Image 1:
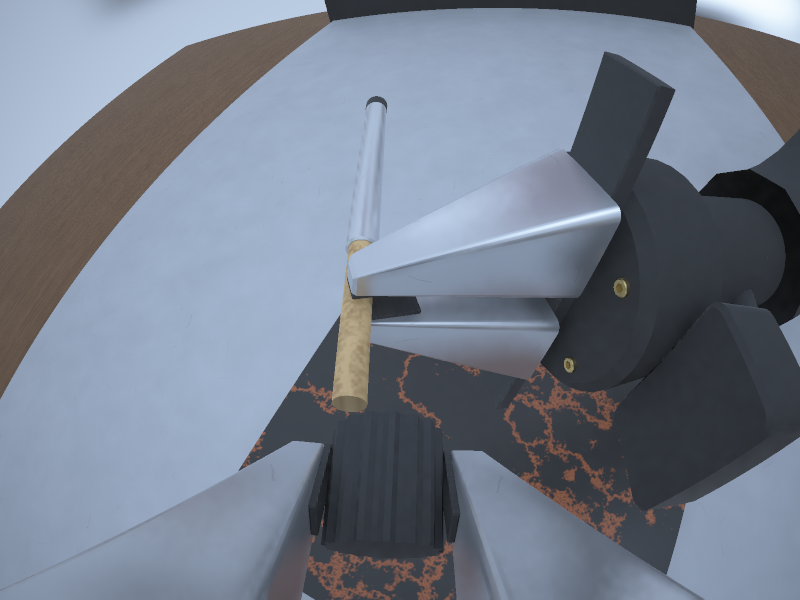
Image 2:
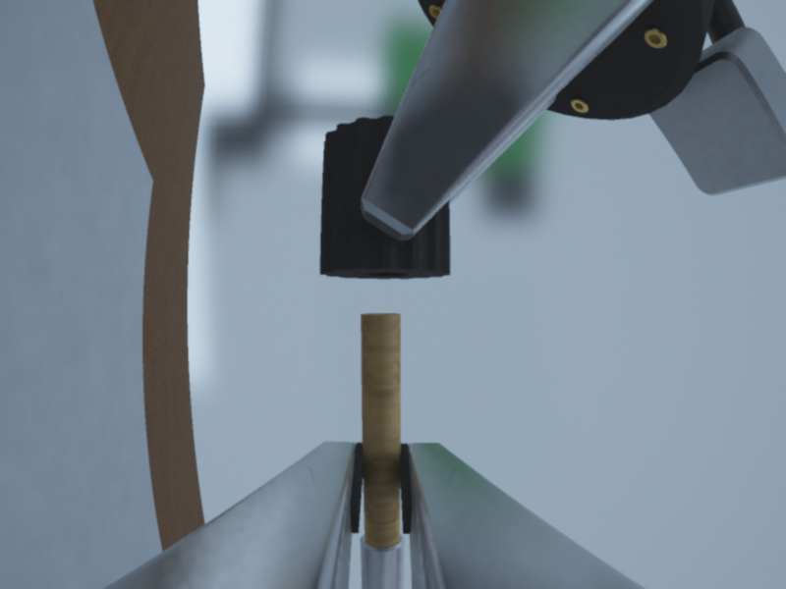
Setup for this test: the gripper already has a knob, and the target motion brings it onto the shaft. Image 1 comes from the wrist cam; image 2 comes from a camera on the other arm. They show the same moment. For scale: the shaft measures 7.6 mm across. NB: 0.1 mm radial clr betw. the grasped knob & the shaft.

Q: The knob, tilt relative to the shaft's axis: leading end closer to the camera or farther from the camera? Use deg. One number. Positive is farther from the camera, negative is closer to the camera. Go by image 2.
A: -2
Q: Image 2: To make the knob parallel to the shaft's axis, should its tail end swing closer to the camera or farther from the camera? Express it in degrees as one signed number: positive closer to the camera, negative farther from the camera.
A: +2
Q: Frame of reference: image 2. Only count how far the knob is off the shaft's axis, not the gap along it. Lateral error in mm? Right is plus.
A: 0.8 mm
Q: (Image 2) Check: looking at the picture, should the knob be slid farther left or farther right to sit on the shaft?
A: Farther left
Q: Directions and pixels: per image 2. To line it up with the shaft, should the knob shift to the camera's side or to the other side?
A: the other side
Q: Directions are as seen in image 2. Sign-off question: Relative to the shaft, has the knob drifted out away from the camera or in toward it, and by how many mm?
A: In toward the camera, 8.4 mm
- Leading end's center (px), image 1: (388, 435)
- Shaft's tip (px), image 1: (349, 404)
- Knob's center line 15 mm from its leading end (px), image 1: (384, 505)
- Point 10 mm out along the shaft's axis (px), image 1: (346, 447)
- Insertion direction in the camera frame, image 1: [0.00, -0.75, 0.66]
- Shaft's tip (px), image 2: (380, 313)
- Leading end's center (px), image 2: (385, 274)
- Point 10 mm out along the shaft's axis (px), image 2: (380, 261)
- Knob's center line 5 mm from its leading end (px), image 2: (385, 245)
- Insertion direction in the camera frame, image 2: [0.00, 1.00, 0.00]
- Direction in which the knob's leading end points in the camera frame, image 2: [0.00, 1.00, -0.03]
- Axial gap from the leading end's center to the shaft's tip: 7.1 mm
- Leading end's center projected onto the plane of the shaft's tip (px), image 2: (385, 316)
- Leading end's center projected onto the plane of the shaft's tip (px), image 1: (388, 404)
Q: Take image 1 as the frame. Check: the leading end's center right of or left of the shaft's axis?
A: Right
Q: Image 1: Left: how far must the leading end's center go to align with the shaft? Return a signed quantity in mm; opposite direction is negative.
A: +8.4
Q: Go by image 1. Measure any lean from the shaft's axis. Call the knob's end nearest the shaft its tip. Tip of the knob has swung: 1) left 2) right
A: 2
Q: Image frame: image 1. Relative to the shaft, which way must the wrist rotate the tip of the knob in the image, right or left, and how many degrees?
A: Left, 2 degrees
